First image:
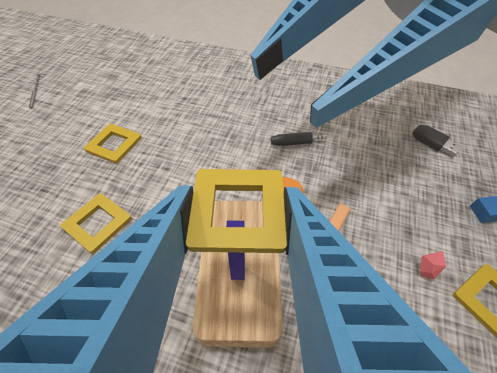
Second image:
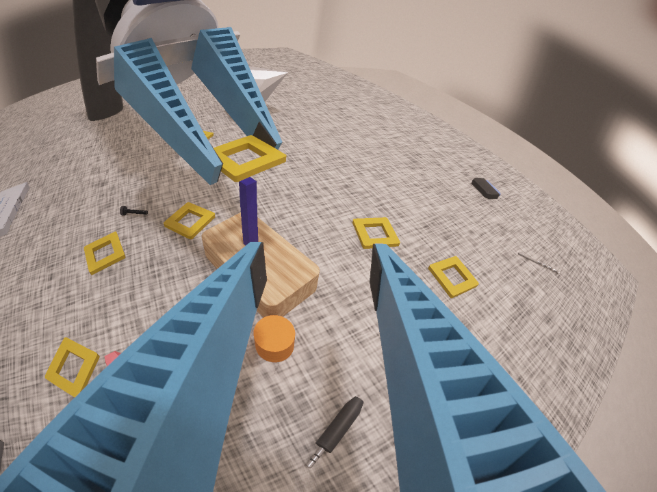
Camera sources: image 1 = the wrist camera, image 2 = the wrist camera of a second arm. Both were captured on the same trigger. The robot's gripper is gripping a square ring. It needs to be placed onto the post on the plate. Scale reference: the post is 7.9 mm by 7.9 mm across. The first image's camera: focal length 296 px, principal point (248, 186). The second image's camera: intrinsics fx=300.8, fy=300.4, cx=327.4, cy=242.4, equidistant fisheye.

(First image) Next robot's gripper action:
It's lined up and straight, so slide it straight on.
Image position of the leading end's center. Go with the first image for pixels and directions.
(238, 210)
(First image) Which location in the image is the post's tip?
(235, 227)
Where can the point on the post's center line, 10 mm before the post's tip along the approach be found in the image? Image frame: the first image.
(234, 215)
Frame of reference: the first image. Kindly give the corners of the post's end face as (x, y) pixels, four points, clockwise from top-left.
(227, 220), (243, 221), (242, 234), (227, 234)
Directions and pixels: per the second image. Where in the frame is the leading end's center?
(244, 159)
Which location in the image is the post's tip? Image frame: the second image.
(247, 179)
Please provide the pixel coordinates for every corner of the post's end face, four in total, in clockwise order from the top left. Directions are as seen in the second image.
(240, 179), (248, 175), (255, 180), (246, 184)
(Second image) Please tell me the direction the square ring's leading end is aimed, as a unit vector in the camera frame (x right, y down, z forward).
[-0.13, 0.70, 0.70]
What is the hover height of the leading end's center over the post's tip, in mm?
14.8
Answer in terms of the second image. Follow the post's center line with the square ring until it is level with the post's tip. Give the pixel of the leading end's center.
(244, 180)
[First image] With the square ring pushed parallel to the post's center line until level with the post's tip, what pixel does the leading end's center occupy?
(239, 228)
